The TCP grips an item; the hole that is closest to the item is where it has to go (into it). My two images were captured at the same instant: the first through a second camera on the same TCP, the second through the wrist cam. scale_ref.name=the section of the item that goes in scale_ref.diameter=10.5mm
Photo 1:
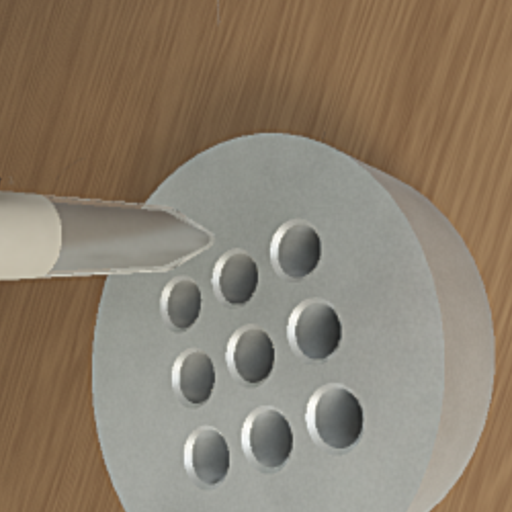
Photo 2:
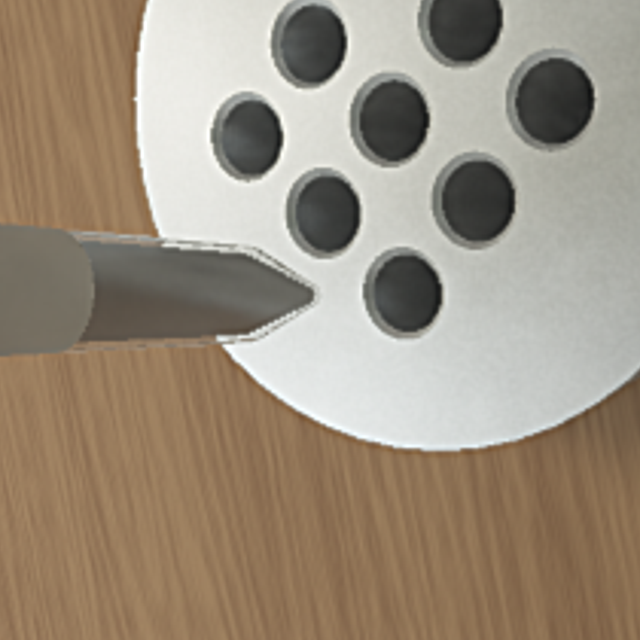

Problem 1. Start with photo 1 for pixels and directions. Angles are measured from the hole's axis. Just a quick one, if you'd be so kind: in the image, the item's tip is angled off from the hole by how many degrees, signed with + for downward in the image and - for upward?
-6°
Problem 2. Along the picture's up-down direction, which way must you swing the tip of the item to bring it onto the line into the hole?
Downward
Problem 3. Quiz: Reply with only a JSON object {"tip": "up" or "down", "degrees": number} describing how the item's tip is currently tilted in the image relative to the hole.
{"tip": "up", "degrees": 6}
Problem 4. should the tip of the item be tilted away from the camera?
no
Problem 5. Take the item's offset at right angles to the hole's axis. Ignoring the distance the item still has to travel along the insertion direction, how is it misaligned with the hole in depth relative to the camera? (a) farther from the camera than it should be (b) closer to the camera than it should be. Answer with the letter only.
a
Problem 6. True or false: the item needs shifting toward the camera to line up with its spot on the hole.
True
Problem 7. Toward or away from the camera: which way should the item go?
Toward the camera
